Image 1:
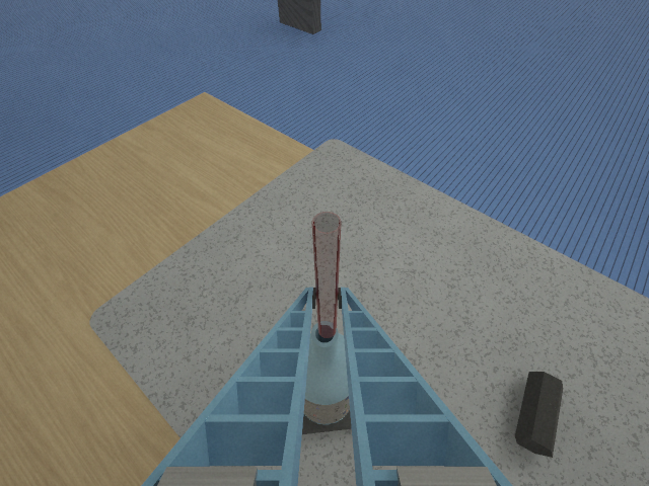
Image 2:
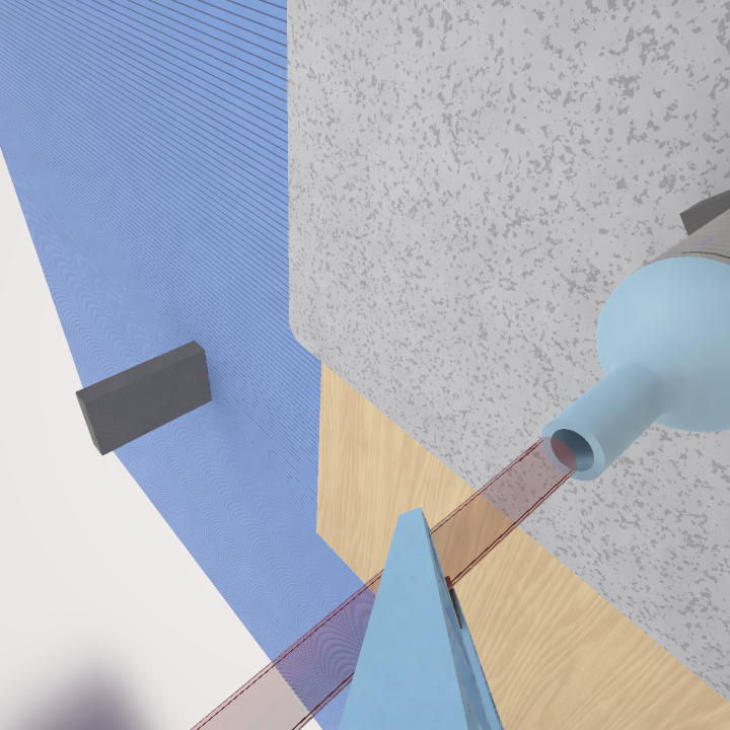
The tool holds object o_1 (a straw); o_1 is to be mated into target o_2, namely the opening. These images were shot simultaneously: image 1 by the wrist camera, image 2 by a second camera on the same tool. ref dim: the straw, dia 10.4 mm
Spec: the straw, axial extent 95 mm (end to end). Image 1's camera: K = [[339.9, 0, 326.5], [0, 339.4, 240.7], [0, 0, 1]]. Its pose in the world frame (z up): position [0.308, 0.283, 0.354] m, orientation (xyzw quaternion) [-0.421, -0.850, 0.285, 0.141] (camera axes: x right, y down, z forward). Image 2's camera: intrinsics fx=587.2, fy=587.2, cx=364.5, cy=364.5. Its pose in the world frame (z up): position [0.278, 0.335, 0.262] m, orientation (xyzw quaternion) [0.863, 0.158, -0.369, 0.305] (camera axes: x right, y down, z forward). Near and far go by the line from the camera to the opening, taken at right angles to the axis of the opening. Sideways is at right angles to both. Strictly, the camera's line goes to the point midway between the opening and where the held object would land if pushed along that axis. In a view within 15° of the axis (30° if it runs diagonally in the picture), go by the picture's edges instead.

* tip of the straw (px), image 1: (327, 329)
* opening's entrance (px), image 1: (324, 333)
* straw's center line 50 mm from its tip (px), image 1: (326, 285)
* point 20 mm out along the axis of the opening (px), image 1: (324, 319)
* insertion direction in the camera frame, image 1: [0.00, 0.60, 0.80]
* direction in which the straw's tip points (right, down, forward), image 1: [0.00, 0.61, 0.79]
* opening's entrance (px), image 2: (571, 450)
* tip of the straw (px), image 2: (555, 456)
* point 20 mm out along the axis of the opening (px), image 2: (520, 496)
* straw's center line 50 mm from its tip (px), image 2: (398, 595)
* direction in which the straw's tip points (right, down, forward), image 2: [0.74, -0.41, 0.53]
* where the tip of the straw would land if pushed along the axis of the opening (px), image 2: (569, 444)
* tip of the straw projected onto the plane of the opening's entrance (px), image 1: (327, 333)
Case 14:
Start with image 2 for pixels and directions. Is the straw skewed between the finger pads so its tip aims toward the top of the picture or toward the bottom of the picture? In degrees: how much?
0 degrees
